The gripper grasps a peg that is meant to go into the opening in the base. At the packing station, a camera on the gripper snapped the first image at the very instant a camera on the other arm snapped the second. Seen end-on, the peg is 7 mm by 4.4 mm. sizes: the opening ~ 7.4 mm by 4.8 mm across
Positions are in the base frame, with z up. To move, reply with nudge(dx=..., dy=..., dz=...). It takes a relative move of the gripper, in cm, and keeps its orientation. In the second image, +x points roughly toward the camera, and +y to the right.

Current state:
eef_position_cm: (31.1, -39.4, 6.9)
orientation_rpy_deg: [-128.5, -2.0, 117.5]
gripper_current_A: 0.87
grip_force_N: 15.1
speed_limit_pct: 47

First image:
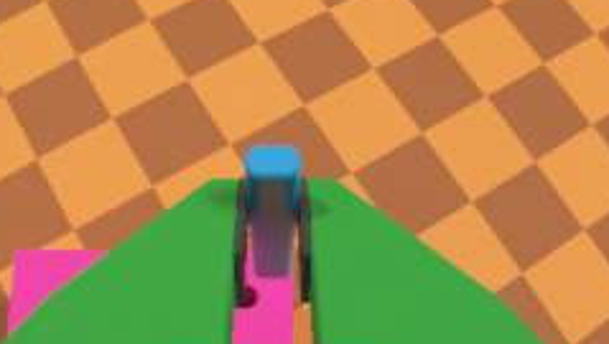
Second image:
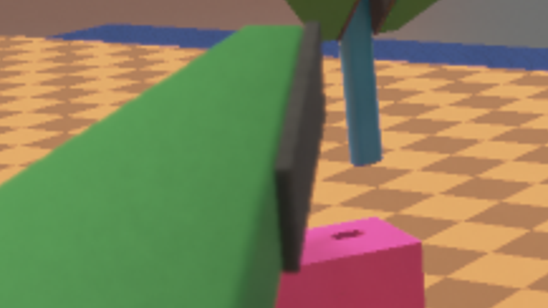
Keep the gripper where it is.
nudge(dx=0.0, dy=0.0, dz=0.0)
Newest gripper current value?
0.87 A
